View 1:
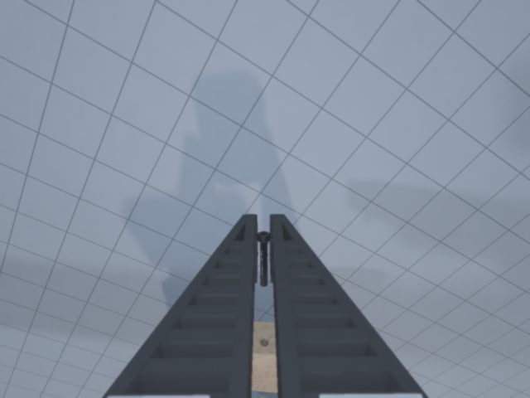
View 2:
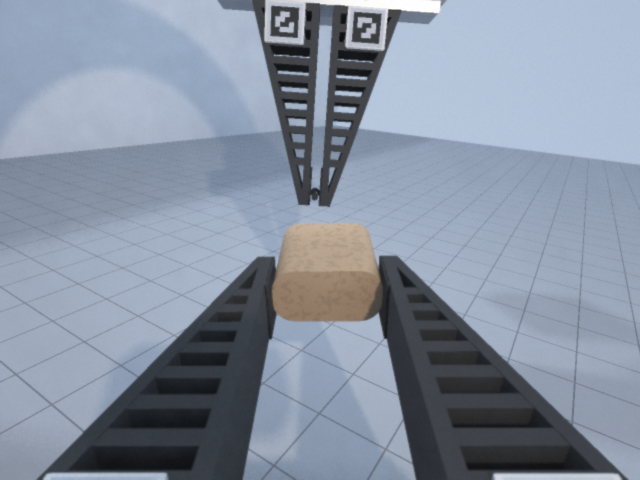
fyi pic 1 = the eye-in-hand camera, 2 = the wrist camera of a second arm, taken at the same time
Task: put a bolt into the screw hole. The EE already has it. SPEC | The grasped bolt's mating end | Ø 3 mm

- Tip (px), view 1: x=264, y=284
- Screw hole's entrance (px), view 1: x=264, y=342
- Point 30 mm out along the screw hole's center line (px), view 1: x=264, y=301
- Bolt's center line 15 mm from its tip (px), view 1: x=263, y=251
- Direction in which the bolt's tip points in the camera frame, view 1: [0.00, 0.91, 0.41]
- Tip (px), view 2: x=314, y=197
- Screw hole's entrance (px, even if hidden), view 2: x=311, y=237
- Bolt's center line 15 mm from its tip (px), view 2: x=314, y=193
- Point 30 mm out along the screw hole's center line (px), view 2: x=313, y=208
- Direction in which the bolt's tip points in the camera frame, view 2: [0.00, 0.23, -0.97]
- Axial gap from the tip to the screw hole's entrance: 41.6 mm
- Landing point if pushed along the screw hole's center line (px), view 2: x=311, y=234
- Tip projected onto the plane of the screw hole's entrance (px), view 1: x=264, y=344

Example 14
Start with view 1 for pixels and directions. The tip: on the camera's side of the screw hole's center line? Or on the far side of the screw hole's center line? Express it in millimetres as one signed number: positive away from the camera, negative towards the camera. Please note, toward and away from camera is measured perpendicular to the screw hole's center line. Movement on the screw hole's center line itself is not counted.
-1.2

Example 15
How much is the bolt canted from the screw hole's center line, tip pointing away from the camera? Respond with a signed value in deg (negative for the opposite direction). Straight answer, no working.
-11.7

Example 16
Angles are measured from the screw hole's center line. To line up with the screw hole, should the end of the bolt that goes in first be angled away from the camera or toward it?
away

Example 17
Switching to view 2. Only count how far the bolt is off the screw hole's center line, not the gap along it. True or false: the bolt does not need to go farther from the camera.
False

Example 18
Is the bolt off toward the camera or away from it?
toward
